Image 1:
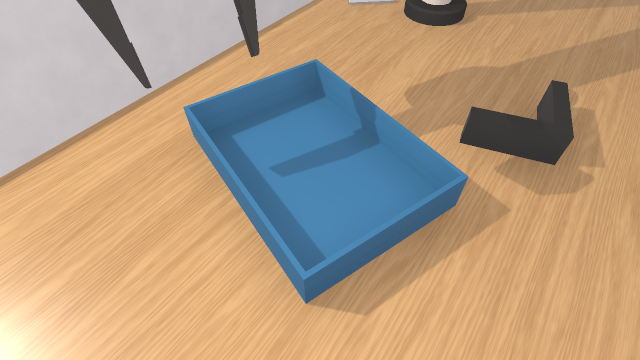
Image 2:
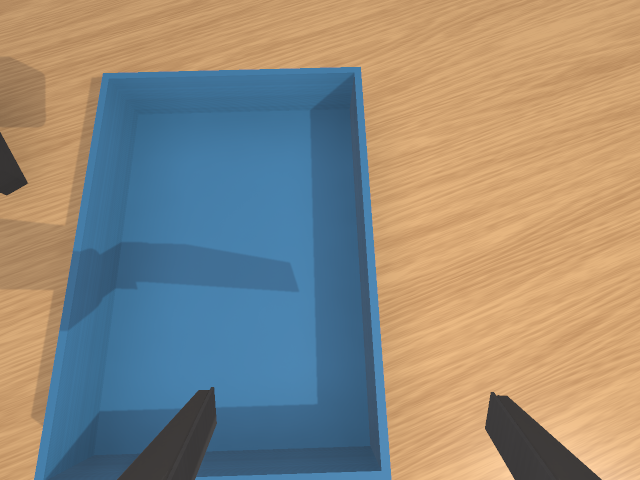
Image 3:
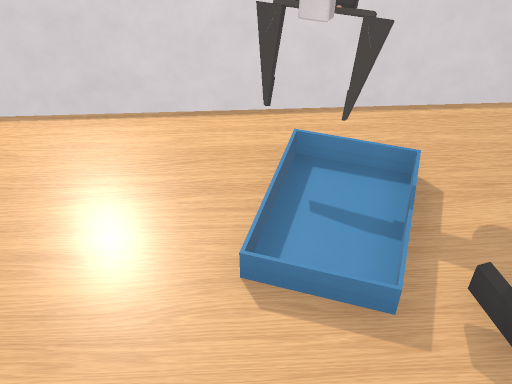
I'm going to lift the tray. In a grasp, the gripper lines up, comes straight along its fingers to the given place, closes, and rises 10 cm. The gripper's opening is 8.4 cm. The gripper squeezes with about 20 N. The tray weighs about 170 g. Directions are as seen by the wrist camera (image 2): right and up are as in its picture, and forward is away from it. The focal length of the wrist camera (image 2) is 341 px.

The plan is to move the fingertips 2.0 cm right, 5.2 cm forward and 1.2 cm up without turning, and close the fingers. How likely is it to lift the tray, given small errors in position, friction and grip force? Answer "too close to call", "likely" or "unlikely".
unlikely

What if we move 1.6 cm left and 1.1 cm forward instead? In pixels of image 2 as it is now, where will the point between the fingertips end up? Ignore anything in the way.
(300, 391)
